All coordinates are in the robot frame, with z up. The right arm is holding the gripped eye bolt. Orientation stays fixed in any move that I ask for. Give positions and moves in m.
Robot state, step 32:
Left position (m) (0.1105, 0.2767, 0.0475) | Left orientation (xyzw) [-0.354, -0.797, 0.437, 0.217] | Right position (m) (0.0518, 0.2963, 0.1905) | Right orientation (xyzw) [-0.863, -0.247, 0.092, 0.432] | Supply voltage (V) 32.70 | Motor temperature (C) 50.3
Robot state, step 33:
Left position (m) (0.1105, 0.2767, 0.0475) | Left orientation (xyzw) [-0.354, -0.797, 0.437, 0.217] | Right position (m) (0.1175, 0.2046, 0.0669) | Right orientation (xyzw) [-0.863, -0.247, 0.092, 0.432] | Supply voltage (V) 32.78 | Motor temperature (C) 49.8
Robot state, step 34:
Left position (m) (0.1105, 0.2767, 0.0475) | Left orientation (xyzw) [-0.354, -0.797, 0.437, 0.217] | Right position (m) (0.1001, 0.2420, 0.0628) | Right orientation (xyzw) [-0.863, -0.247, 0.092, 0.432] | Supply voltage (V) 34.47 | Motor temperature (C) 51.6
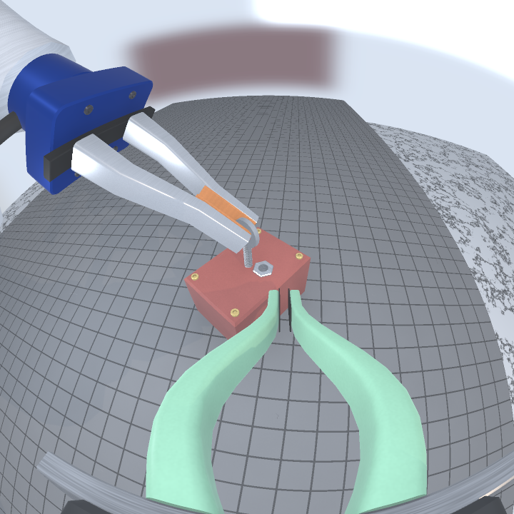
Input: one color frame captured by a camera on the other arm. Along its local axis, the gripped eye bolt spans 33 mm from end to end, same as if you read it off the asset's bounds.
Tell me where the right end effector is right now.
(0.1001, 0.2420, 0.0628)
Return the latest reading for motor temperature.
51.6 C
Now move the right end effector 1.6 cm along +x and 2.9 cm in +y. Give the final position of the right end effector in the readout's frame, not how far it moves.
(0.1161, 0.2710, 0.0628)
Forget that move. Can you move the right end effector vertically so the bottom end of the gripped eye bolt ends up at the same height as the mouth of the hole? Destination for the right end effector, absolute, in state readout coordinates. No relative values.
(0.1001, 0.2420, 0.0618)
